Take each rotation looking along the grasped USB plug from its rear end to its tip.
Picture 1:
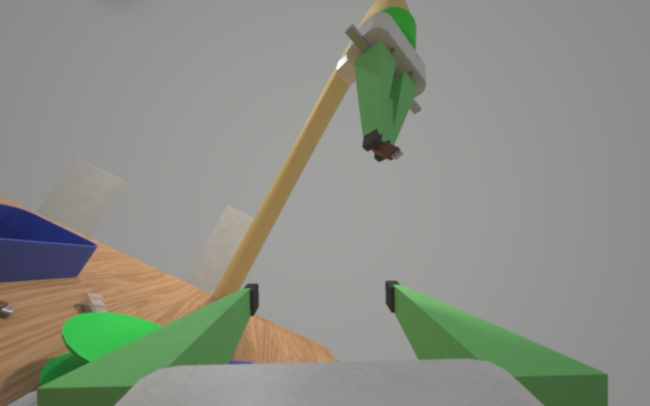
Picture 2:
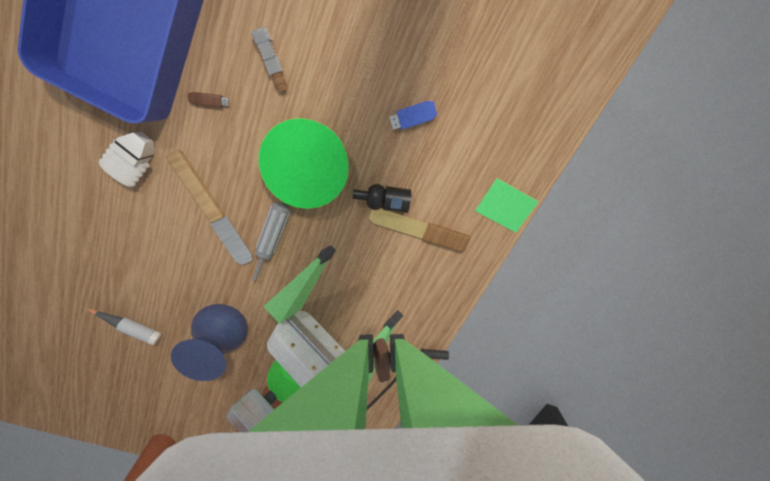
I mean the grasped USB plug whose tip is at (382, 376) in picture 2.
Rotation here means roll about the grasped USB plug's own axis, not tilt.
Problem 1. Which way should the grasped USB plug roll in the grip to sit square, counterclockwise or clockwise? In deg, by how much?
16° clockwise
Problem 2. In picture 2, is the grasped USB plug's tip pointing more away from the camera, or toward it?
away
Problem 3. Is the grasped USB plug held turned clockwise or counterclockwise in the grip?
counterclockwise
